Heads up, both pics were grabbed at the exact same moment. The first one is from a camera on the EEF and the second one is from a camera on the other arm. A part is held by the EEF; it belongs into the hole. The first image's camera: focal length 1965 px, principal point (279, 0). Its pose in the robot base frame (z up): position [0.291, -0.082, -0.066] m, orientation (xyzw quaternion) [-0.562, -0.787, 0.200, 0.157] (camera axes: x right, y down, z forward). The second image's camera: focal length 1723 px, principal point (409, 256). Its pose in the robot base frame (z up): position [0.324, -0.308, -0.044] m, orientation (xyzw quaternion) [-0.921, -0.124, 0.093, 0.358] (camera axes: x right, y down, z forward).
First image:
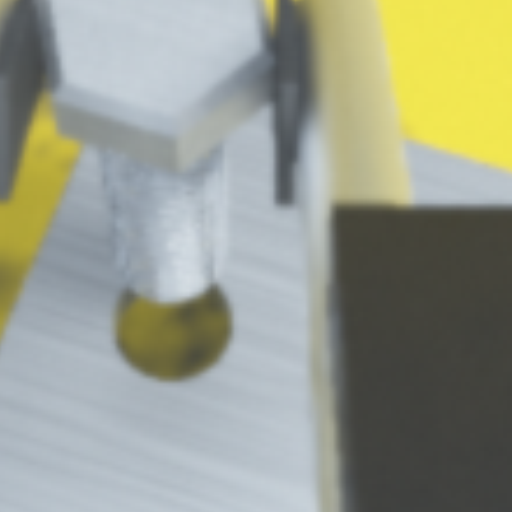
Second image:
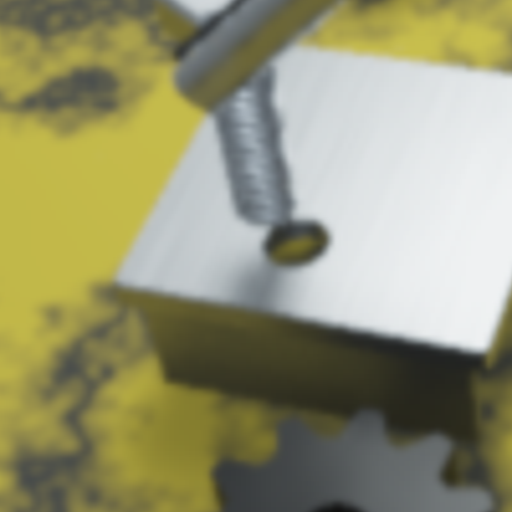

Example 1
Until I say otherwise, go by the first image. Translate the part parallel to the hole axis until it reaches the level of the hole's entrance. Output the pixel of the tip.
(171, 287)
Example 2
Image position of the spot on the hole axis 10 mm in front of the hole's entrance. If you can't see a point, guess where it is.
(170, 289)
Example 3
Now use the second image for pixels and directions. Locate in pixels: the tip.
(266, 205)
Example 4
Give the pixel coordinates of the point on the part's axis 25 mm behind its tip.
(245, 99)
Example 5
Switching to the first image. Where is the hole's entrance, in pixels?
(172, 323)
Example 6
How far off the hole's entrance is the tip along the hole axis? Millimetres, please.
10.2 mm
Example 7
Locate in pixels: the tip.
(169, 251)
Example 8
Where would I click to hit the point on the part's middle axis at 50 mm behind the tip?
(154, 20)
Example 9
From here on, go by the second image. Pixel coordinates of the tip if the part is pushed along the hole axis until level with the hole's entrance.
(274, 244)
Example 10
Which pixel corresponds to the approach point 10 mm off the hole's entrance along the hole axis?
(289, 203)
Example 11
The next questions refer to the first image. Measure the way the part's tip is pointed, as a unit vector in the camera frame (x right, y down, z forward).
[-0.02, 0.49, 0.87]
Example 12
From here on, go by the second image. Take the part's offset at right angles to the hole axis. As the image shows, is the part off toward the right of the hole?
No
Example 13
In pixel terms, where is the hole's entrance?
(297, 242)
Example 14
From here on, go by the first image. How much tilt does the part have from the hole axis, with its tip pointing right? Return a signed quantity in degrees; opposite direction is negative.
0
